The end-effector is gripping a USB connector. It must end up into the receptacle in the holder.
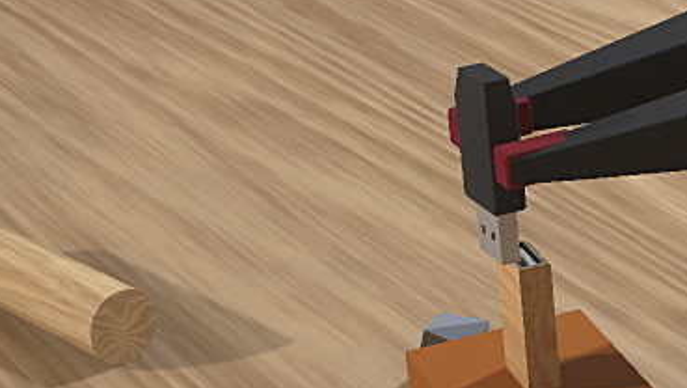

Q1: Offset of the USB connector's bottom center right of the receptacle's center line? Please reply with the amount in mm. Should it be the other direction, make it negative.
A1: -5
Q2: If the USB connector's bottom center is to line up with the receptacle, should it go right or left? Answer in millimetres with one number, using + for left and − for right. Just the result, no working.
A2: -5
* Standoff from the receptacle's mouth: 7 mm
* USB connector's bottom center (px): x=500, y=255
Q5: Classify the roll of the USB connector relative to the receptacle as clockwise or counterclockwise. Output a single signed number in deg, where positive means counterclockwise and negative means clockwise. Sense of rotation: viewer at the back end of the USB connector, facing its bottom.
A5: 4
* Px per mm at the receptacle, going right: 4.5
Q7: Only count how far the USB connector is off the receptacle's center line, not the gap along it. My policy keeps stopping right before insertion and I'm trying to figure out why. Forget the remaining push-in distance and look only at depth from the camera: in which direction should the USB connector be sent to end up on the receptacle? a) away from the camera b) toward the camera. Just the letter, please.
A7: a
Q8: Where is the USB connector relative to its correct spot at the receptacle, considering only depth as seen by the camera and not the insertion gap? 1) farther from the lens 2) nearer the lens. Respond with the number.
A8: 2
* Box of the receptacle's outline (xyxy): [502, 241, 542, 267]
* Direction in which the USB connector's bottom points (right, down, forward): [0.06, 0.89, 0.46]
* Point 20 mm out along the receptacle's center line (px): x=515, y=171
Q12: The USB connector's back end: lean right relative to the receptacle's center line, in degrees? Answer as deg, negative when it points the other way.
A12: 0
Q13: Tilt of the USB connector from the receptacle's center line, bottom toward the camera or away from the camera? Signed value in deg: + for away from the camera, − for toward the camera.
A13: -5
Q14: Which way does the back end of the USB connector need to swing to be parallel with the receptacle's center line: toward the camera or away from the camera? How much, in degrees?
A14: 5° toward
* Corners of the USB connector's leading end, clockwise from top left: x=479, y=249, x=498, y=244, x=521, y=261, x=502, y=266
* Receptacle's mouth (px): x=522, y=254
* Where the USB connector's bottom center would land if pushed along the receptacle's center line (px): x=503, y=285
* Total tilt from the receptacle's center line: 5°
